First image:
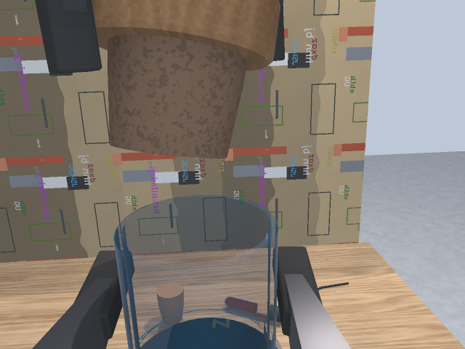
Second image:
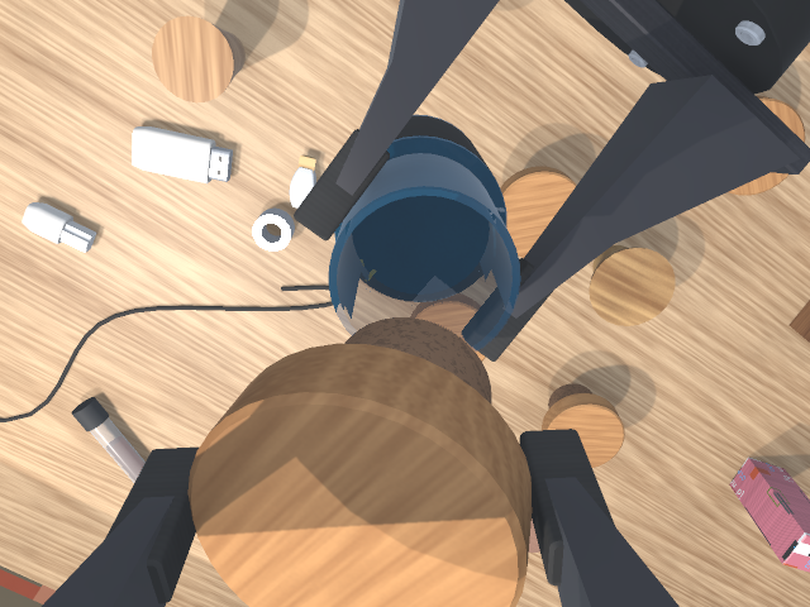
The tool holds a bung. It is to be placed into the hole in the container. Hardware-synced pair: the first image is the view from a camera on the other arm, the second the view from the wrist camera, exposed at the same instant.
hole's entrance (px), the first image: [197, 223]
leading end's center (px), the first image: [170, 150]
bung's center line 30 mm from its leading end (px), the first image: [182, 29]
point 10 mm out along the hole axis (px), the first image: [195, 182]
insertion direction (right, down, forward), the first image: [0.02, 0.95, 0.31]
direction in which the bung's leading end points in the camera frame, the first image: [-0.12, 0.99, 0.12]
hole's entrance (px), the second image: [424, 282]
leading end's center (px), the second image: [411, 389]
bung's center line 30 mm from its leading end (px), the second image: [364, 503]
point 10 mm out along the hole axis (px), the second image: [425, 301]
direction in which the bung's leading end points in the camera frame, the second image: [0.23, -0.43, 0.87]
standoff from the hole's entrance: 14.0 mm
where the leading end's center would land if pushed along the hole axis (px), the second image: [410, 354]
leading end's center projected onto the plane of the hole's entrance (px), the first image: [173, 201]
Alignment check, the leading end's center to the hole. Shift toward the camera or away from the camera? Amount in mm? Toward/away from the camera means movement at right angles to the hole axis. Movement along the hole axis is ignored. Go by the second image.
toward, 15.5 mm
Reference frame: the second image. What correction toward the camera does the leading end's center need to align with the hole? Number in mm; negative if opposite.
15.5
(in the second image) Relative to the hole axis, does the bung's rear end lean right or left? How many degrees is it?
left, 13.4°
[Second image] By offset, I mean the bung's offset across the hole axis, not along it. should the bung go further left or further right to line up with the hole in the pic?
further right
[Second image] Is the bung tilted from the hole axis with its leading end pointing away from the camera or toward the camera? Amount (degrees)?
toward, 3.4°
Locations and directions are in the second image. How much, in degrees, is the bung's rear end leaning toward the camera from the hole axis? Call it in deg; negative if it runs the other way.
-3.4
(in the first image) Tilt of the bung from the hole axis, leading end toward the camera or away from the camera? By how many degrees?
toward, 10.0°
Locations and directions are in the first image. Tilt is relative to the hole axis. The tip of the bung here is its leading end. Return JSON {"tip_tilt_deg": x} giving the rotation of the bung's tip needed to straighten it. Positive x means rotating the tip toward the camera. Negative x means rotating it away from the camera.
{"tip_tilt_deg": -10.0}
